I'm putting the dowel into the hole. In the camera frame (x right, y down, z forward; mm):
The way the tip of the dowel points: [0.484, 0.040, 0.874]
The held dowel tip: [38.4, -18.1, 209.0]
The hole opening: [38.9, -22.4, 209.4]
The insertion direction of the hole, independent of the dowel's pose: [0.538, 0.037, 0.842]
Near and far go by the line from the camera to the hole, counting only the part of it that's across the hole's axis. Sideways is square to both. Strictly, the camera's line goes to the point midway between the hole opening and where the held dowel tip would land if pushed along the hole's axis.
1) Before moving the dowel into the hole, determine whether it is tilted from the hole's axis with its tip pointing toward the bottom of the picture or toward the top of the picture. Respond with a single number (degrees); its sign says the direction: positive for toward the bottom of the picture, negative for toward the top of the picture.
1.3
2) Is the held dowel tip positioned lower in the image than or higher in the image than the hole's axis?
Lower
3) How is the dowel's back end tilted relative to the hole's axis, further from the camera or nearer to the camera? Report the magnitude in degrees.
Nearer, 3.4 degrees
